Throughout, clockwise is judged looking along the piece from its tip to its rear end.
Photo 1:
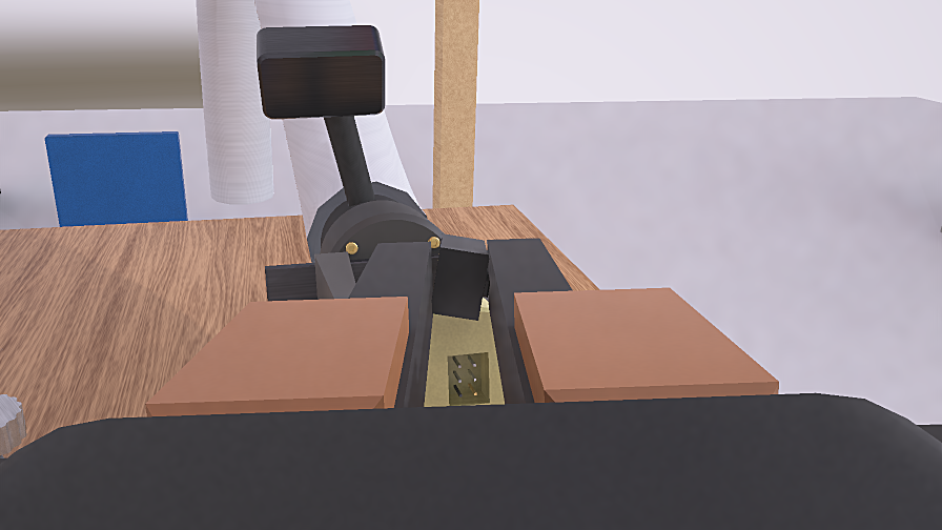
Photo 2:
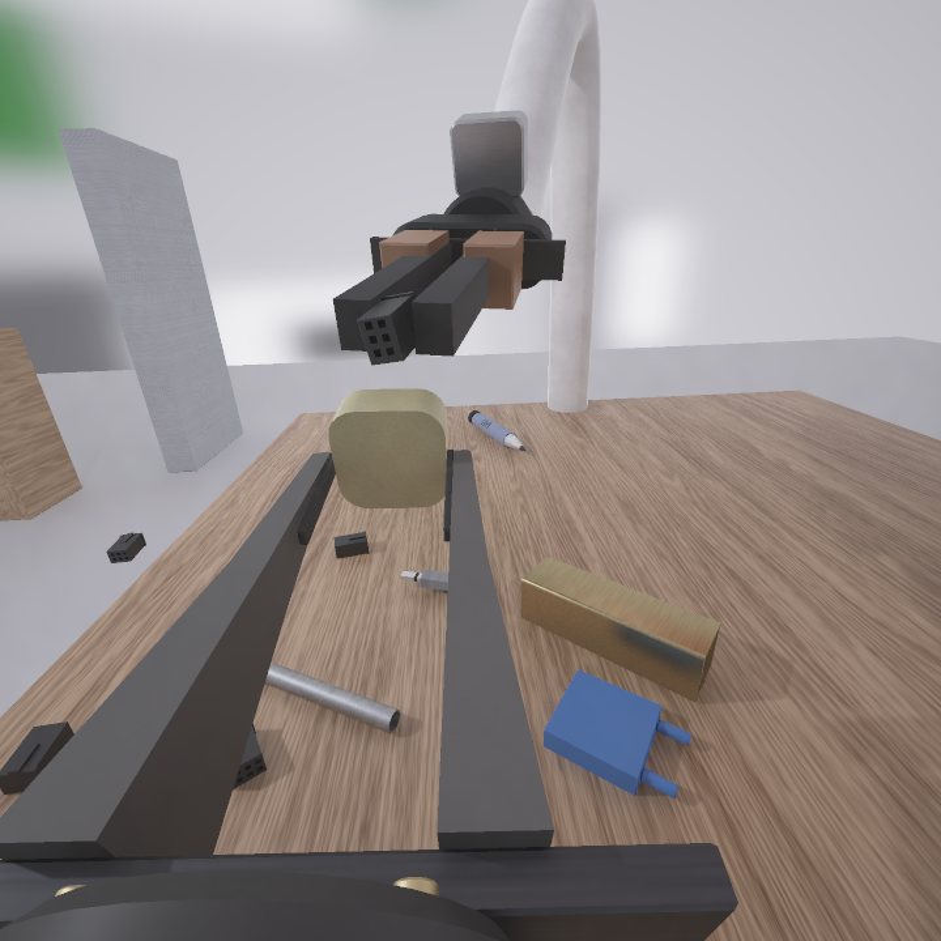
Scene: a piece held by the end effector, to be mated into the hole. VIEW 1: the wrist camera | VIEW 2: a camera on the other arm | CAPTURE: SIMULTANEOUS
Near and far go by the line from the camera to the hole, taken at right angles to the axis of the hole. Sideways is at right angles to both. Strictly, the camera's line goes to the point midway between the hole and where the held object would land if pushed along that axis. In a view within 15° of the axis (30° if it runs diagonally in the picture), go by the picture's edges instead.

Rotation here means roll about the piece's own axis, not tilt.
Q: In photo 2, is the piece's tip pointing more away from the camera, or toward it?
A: toward

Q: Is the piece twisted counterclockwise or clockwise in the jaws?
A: counterclockwise
